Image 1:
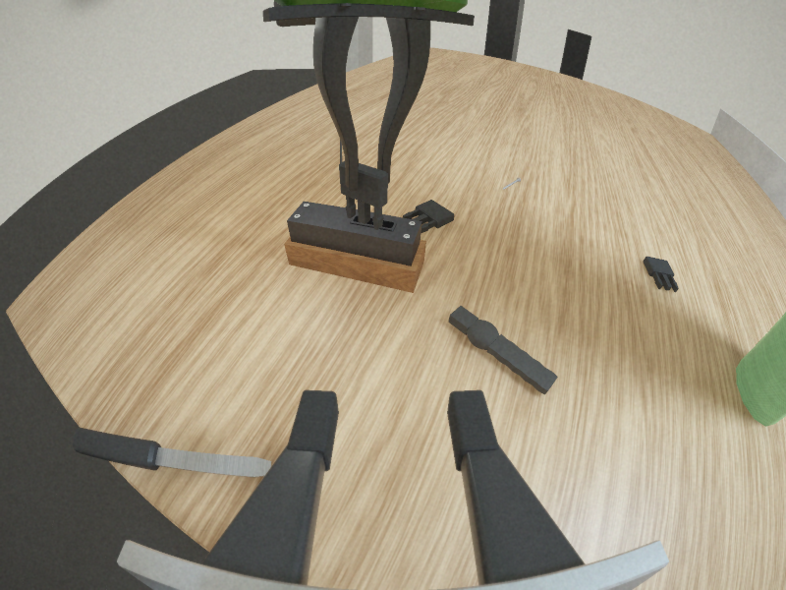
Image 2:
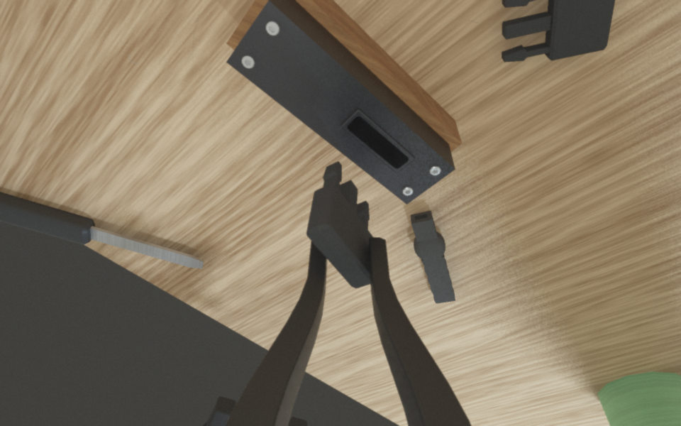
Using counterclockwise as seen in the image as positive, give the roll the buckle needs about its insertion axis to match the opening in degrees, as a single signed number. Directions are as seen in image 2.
18
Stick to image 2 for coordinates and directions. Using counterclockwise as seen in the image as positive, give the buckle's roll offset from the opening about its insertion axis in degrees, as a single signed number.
-18
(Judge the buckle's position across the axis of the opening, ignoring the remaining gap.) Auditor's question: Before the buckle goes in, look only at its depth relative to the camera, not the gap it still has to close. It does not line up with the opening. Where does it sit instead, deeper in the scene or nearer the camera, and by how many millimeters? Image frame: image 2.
Deeper in the scene, 12 mm
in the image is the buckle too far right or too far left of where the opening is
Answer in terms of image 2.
too far left
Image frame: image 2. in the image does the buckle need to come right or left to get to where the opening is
right
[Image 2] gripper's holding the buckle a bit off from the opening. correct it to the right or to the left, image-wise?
to the right
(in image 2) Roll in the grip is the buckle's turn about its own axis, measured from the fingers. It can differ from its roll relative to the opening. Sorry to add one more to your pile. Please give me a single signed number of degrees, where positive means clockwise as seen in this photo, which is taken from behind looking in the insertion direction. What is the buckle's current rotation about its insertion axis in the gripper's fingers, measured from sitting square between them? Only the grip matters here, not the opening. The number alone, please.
-31
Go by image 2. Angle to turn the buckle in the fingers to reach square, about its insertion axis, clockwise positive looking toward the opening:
+31°
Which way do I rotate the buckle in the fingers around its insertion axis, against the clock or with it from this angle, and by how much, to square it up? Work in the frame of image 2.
With the clock, 31°
